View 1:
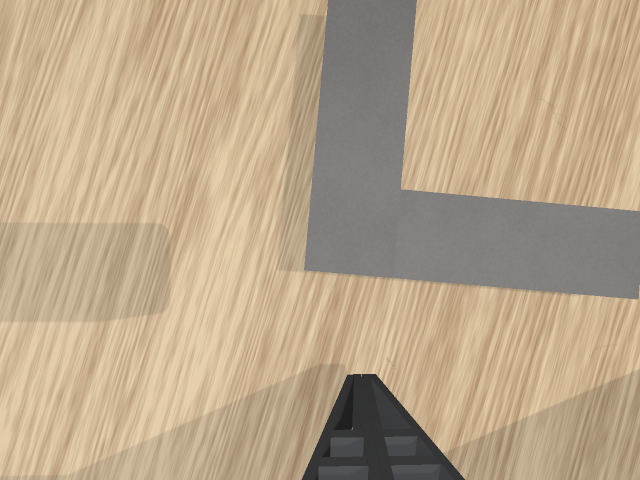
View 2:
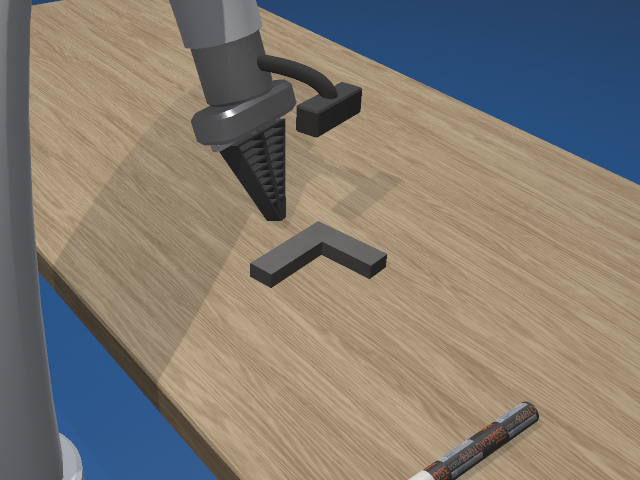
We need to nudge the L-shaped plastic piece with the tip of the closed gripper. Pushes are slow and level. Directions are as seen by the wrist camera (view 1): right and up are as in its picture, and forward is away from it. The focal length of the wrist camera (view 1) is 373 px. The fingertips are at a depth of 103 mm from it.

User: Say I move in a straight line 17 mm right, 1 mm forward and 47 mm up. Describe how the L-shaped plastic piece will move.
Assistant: It slides along with almost no turn.

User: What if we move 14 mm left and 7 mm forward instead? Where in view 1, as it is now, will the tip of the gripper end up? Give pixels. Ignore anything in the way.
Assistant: (309, 389)

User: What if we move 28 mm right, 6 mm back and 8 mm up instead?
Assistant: (471, 377)
